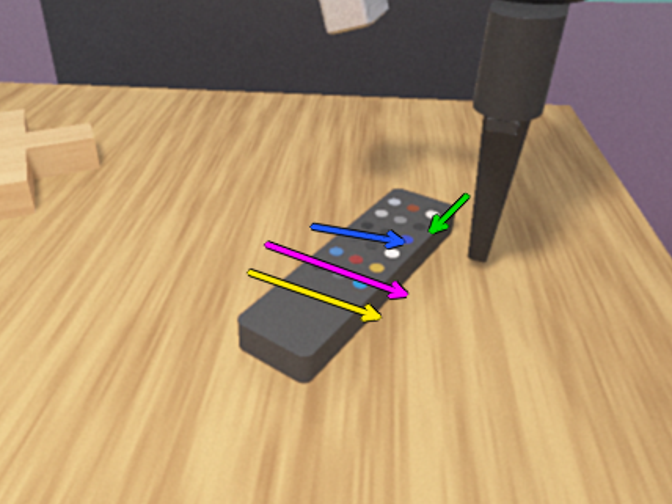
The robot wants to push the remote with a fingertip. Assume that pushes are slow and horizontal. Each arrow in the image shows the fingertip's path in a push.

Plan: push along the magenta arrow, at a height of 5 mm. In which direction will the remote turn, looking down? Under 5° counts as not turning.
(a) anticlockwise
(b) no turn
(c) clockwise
a
